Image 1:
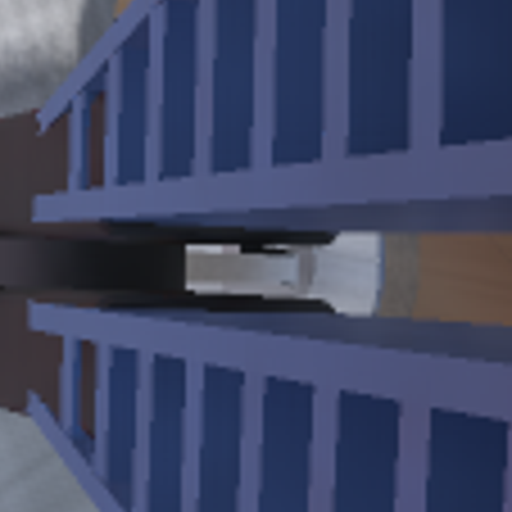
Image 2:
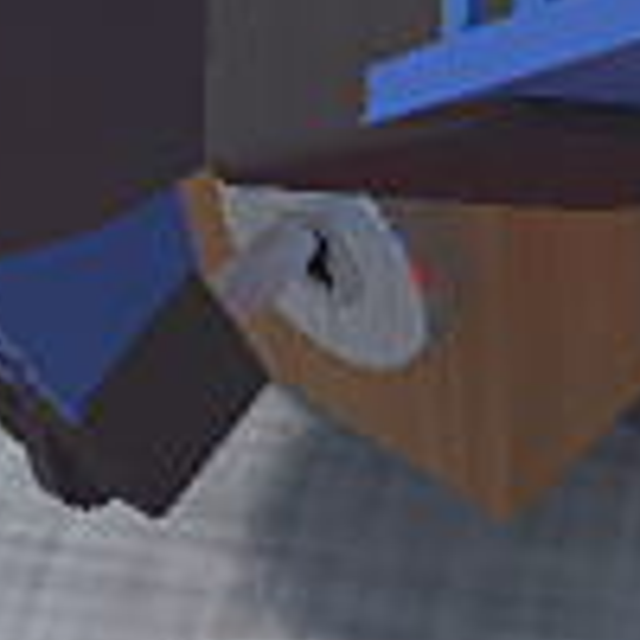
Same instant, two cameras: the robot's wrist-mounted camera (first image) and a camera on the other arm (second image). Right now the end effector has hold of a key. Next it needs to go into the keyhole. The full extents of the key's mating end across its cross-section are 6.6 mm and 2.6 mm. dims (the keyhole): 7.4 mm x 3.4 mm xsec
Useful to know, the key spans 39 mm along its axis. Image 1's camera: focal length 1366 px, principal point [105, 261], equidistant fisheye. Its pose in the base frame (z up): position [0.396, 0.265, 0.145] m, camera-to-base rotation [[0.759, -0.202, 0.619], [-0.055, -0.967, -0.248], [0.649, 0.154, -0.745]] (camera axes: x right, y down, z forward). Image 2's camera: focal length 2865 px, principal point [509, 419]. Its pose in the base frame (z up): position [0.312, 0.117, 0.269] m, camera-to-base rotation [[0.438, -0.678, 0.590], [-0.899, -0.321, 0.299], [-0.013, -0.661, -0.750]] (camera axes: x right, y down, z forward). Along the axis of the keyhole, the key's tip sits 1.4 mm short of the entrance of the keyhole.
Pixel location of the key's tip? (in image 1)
[288, 269]
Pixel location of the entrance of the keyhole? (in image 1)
[266, 263]
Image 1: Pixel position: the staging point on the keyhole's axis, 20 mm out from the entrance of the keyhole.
[116, 257]
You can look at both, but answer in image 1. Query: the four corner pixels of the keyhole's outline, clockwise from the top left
[241, 241], [296, 252], [291, 286], [237, 274]
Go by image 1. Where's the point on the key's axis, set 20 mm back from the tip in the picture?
[136, 265]
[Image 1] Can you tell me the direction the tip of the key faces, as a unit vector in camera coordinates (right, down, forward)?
[0.75, 0.02, 0.66]
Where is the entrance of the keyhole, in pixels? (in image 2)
[318, 257]
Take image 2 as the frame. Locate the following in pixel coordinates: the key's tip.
[306, 235]
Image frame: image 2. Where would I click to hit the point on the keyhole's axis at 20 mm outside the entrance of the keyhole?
[186, 367]
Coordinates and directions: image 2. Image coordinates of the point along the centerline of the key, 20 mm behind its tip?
[173, 346]
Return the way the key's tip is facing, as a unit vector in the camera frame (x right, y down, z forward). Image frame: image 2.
[0.63, -0.59, 0.51]
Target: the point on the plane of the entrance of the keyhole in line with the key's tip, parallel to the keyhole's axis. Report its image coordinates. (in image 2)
[315, 228]
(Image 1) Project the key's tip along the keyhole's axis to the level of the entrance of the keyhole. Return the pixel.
[298, 270]
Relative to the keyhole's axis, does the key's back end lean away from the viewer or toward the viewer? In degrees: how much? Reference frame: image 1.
0°
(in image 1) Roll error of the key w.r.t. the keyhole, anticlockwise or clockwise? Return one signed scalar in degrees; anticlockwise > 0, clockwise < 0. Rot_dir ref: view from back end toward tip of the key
8
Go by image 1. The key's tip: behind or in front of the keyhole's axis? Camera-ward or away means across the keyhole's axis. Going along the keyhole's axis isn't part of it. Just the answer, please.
in front
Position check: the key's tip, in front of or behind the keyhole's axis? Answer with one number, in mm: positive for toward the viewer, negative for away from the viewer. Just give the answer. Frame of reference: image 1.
4
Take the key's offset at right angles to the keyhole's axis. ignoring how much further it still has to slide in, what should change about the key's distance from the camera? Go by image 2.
make it farther
